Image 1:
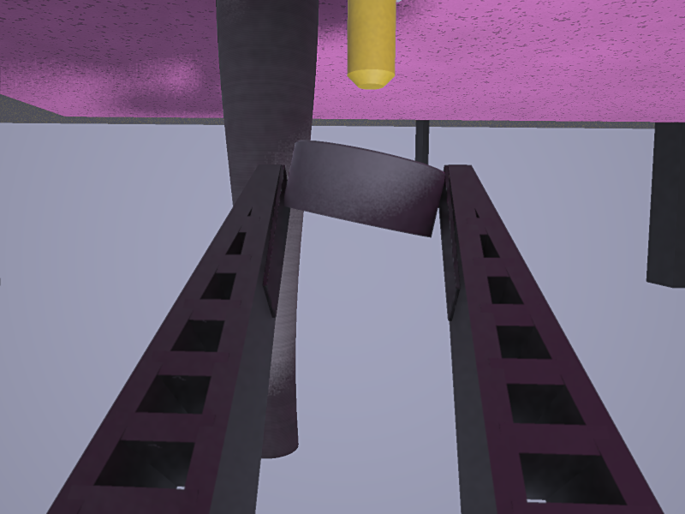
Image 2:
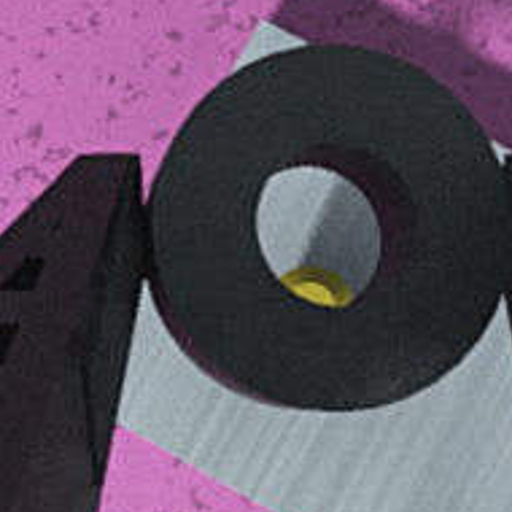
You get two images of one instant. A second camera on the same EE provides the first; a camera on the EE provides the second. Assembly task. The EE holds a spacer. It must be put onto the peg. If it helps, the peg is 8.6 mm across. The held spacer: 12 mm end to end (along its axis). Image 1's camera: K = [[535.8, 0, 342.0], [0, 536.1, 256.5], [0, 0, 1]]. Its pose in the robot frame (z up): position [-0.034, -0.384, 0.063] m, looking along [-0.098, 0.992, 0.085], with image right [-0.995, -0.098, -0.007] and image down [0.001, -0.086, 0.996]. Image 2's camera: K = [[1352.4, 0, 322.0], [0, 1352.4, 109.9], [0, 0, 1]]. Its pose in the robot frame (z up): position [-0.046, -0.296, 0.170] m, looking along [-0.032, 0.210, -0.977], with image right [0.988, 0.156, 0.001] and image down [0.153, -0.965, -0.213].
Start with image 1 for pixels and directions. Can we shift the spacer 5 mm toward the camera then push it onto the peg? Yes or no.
No. Tilt the spacer's back end 12° right, pivoting on its leading end. Then make that move, and guide it straight on.
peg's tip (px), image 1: (370, 86)
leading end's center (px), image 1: (370, 158)
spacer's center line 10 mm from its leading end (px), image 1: (359, 210)
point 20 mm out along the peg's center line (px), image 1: (369, 198)
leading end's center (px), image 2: (308, 240)
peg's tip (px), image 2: (310, 307)
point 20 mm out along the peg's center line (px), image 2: (308, 290)
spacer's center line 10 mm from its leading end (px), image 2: (332, 226)
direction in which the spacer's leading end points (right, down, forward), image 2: [-0.20, 0.20, 0.96]
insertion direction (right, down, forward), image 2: [0.00, 0.21, 0.98]
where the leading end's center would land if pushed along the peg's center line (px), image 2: (309, 255)
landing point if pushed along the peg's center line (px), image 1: (371, 92)
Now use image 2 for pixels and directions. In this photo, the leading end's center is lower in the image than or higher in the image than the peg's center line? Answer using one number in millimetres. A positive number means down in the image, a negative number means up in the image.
-5
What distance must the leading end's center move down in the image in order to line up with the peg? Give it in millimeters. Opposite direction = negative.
+5
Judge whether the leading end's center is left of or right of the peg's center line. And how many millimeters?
0 mm
